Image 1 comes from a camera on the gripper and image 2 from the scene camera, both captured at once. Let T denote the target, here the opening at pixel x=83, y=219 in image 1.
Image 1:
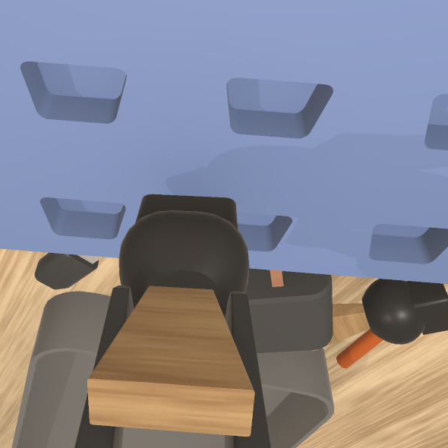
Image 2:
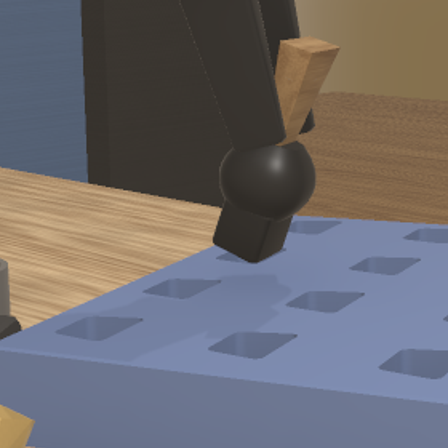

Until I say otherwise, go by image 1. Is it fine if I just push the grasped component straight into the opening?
Not yet. Swing the grasped component's rear end 4 deg right and 19 deg away from the camera, pivoting on its leading end. Twist it 4 deg clockwise, as seen from its rear end. Move the grasped component 27.4 mm left and 14.0 mm away from the camera. Then push it straight in.
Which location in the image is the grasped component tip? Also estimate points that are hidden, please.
(188, 221)
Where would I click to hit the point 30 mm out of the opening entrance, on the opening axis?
(62, 312)
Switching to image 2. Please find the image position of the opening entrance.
(249, 254)
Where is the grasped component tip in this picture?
(245, 247)
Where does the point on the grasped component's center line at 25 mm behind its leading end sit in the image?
(272, 164)
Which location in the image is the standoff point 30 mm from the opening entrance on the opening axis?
(247, 155)
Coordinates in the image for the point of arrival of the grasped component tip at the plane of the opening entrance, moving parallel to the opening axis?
(245, 277)
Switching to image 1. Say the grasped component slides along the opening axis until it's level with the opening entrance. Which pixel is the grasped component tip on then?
(189, 197)
